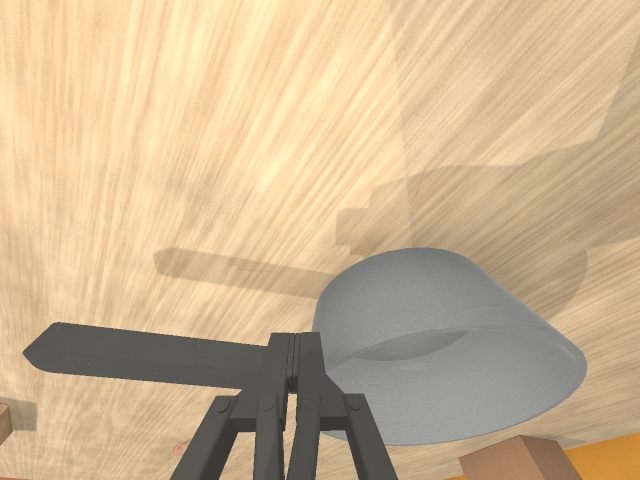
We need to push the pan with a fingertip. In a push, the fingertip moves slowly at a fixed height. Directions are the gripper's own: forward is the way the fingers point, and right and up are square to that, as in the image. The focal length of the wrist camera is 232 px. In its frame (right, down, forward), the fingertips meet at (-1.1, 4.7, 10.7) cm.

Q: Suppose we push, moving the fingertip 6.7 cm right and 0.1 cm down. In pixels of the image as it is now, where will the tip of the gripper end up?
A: (440, 340)

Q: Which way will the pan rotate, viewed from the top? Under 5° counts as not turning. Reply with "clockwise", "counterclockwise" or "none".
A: clockwise

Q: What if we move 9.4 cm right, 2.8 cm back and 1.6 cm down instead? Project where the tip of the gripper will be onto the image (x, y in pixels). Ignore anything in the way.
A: (524, 423)

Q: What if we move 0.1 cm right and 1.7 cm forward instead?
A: (300, 310)

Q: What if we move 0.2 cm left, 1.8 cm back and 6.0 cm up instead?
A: (267, 271)

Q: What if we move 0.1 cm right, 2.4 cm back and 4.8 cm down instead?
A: (301, 440)

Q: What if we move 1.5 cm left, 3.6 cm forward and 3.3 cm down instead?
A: (280, 319)
